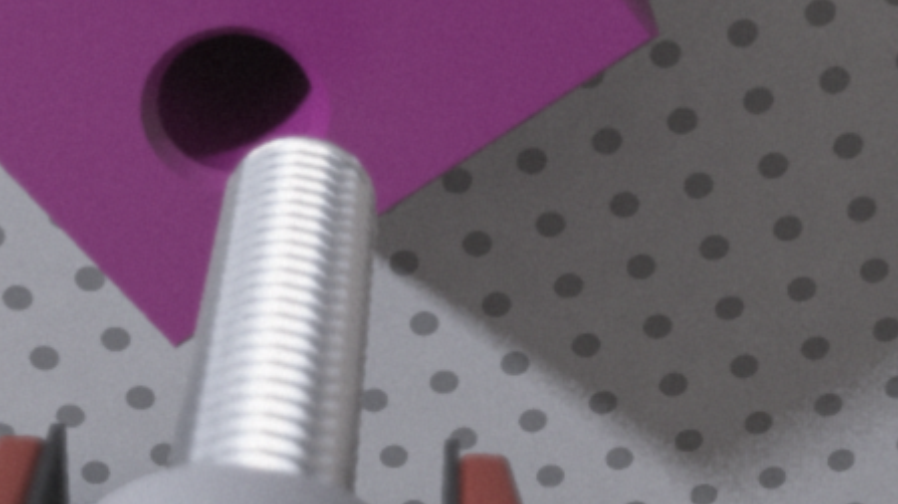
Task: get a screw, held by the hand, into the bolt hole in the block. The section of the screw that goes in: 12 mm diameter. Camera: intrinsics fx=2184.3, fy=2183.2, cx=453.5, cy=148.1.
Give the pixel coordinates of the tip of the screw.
x=301, y=201
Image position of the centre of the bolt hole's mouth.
x=235, y=111
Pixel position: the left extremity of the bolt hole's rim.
x=155, y=108
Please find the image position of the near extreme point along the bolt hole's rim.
x=236, y=40
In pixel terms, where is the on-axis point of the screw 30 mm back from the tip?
x=269, y=423
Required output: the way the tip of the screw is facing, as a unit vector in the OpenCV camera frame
[0.01, -0.46, 0.89]
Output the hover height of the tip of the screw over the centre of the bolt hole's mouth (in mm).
13.1 mm
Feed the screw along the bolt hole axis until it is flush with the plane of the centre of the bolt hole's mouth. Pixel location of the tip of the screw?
x=301, y=121
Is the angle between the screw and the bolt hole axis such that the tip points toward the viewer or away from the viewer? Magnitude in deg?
Away, 1°
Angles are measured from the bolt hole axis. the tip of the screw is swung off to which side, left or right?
right
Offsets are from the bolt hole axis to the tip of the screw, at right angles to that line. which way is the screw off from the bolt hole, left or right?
right
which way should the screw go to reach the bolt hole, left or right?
left
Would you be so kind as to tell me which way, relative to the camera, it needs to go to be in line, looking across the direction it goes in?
Toward the camera
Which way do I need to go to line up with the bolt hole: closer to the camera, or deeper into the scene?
Closer to the camera.
